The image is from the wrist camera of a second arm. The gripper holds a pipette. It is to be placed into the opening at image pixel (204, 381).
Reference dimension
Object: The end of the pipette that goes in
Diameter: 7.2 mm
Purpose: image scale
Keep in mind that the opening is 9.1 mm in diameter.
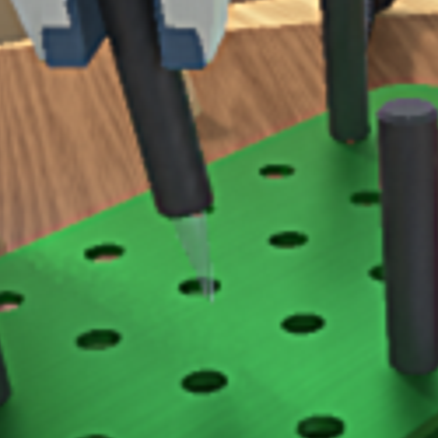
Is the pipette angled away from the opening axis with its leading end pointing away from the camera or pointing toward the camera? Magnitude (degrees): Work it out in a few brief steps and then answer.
If it were straight, the pipette would be seen about 64° from end-on
It's seen about 71° from end-on
Its back end leans 71 - 64 = 7° away from the camera, so its leading end points toward the camera
Final answer: 7° toward
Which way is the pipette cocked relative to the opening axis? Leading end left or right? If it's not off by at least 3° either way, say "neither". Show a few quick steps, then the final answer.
Leading end at x=211, y=301
50 mm back along its center line: x=136, y=22
If it were straight, that would be at x=172, y=26
The difference has a component of 35.6 px left
At about 5.97 px/mm, that's 35.6 / 5.97 = 6.0 mm
Its back end leans asin(6.0 / 50) = 7° that way, so its leading end points right
Final answer: right
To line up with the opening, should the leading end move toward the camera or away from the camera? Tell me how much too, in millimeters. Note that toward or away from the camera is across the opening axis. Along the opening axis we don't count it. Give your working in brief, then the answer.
Leading end at x=211, y=301, opening at x=204, y=381
Gap along the axis ≈ 9.2 mm
Pushed straight in, it lands at x=217, y=344
Its miss has a component of 36.0 px away from the camera
Scale that way ≈ 2.51 px/mm
Offset = 36.0 / 2.51 = 14.3 mm
Final answer: 14.3 mm toward
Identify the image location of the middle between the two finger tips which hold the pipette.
x=137, y=50
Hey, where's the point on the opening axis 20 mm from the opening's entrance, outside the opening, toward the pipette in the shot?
x=189, y=283
